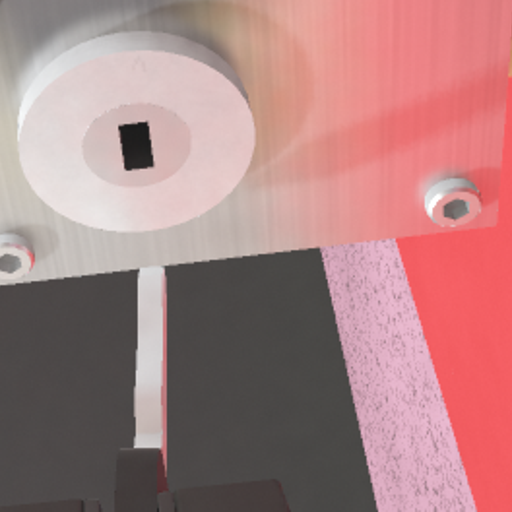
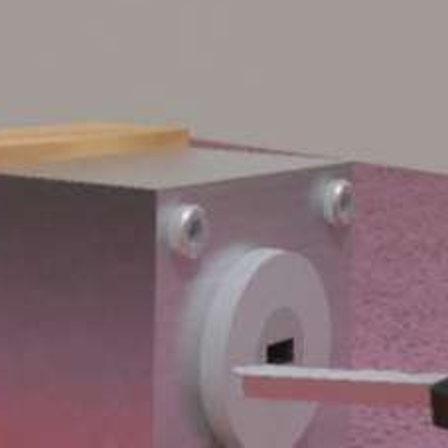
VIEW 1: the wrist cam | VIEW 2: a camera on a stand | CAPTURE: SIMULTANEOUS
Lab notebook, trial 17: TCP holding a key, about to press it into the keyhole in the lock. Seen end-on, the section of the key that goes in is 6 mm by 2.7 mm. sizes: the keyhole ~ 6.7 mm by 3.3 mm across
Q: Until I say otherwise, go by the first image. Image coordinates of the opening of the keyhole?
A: (136, 146)
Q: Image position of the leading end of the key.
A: (153, 272)
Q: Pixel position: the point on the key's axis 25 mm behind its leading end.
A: (149, 458)
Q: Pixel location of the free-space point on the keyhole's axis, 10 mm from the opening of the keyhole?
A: (144, 208)
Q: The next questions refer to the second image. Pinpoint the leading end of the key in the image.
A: (235, 379)
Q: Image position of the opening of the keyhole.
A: (280, 353)
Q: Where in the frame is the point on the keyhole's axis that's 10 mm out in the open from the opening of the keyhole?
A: (348, 365)
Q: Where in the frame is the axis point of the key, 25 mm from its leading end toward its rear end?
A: (425, 389)
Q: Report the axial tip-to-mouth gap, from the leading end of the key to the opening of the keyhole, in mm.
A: 3.7 mm
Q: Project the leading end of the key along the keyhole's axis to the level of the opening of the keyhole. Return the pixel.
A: (209, 375)
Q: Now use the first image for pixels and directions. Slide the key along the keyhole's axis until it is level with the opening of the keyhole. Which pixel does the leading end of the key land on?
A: (150, 249)
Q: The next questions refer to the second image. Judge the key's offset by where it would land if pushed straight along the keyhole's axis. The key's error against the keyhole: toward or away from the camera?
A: Toward
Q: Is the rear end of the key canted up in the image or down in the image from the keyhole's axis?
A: Up
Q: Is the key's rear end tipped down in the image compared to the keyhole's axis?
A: No
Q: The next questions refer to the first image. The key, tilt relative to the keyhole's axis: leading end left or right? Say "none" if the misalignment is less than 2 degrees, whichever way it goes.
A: Right
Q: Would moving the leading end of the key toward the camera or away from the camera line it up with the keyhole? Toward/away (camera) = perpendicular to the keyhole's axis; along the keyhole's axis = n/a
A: Toward
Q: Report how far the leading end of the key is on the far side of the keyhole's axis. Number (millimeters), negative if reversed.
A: 16.1
